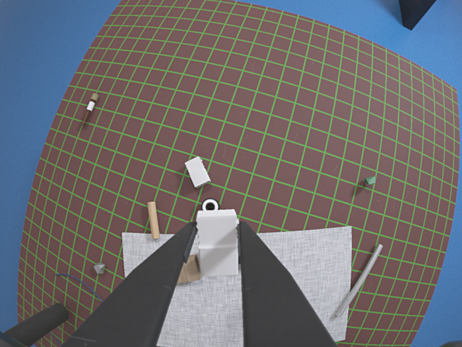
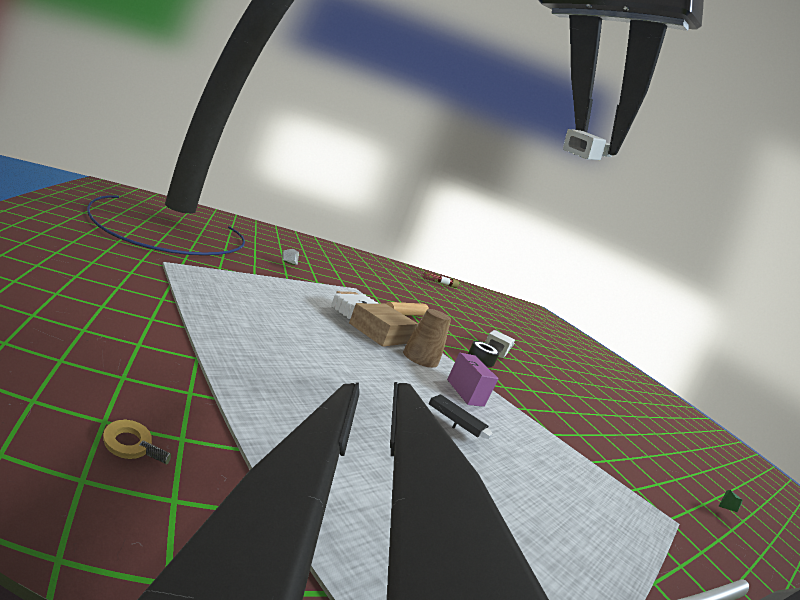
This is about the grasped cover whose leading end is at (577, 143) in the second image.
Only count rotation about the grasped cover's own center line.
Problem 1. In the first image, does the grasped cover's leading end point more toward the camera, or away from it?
away
